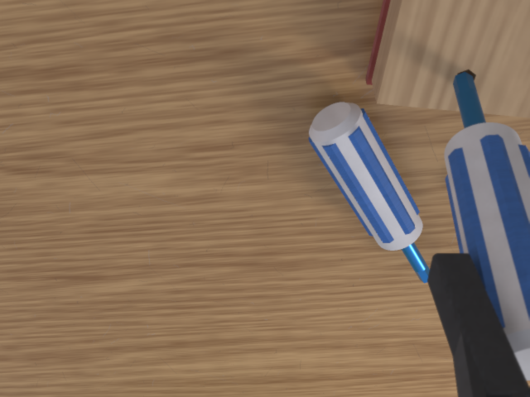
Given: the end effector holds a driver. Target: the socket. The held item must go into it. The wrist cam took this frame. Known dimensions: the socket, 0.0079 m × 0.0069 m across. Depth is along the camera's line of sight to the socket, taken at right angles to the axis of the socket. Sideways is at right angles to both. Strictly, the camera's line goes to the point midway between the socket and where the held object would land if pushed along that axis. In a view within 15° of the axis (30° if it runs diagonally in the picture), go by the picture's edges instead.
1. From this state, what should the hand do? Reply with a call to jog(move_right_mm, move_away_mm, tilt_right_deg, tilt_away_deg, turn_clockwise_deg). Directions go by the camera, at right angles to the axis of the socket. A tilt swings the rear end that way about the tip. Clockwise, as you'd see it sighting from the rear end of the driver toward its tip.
jog(0.9, 0.7, 5, -5, 5)
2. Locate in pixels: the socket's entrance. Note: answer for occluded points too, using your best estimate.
(465, 79)
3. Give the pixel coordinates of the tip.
(462, 79)
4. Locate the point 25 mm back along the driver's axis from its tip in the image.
(474, 123)
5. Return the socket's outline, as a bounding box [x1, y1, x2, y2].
[454, 69, 475, 88]
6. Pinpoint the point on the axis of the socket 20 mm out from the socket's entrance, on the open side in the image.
(478, 108)
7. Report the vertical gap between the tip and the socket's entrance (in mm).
0.5
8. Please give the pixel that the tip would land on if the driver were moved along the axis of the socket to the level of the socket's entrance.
(462, 78)
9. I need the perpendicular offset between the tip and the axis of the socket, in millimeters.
1.2
